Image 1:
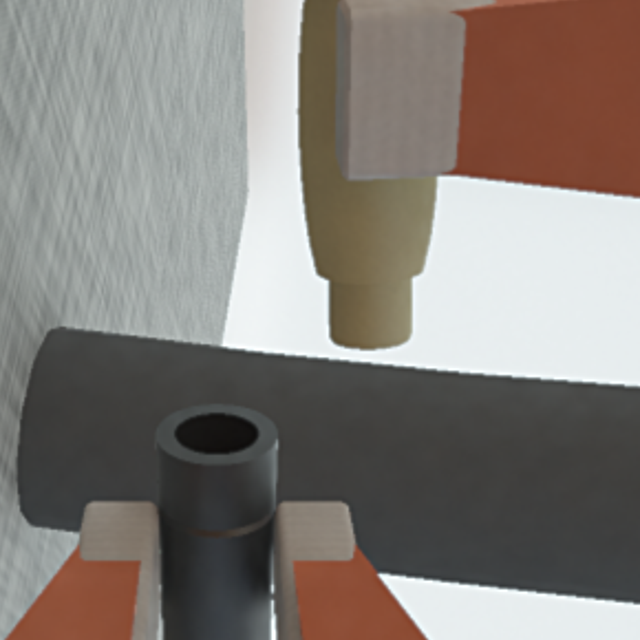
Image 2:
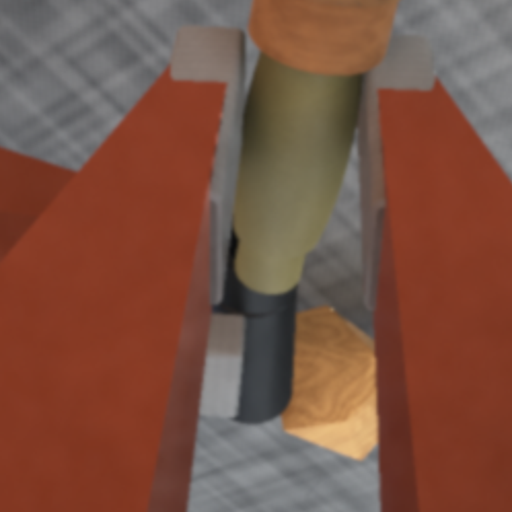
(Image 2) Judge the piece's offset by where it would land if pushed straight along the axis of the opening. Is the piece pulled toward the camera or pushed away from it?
pulled
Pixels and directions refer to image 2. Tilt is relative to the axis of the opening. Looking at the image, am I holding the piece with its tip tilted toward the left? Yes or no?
Yes
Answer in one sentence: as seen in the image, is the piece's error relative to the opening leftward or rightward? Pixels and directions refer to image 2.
Its error is rightward.
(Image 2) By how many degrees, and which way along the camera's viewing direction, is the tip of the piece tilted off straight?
3° toward the camera
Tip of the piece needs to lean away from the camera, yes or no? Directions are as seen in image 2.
Yes
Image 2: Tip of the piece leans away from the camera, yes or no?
No
